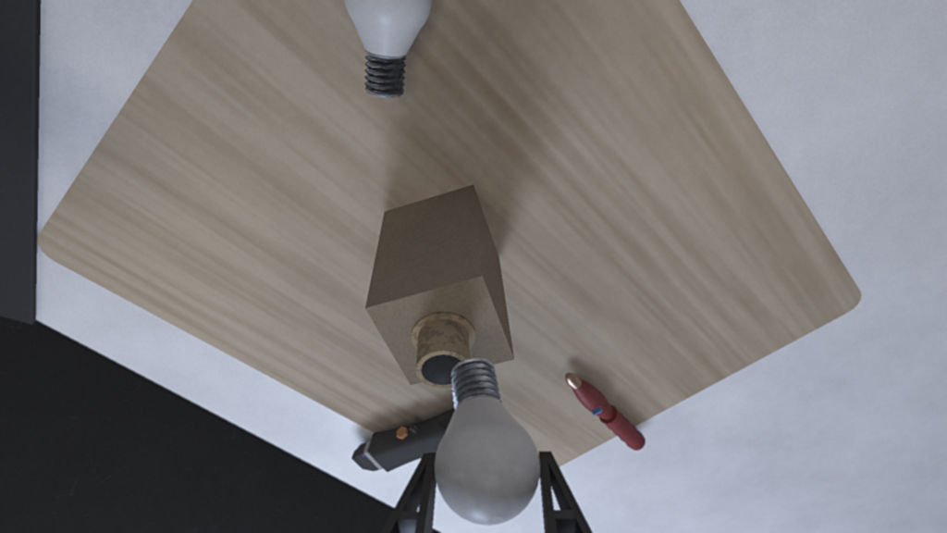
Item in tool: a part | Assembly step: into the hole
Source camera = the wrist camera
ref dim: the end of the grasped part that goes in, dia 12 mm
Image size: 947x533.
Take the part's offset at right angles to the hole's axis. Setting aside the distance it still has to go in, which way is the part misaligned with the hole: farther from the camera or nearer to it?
Nearer

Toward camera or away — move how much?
6 mm away from the camera.

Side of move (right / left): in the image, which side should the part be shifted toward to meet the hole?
Left

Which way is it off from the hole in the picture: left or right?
Right

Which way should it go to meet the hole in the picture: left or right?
Left

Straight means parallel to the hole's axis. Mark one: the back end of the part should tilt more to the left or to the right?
left

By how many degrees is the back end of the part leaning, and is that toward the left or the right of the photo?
5°, toward the right.

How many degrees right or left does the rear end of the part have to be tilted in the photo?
5° left.

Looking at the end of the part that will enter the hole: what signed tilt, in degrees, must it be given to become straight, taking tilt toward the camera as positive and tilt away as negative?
-6°
